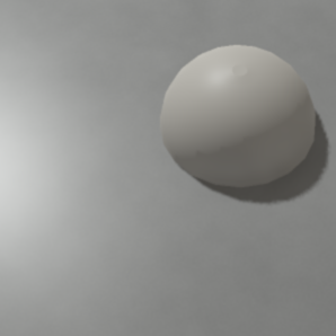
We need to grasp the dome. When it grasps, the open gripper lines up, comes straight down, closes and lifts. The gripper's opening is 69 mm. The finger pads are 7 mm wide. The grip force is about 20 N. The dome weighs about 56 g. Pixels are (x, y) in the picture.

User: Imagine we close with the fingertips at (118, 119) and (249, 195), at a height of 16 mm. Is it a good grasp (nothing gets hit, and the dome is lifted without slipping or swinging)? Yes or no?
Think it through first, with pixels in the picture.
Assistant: Way in: clear.
Between the pads: nothing. They close 4 mm to the side of it.
Answer: No
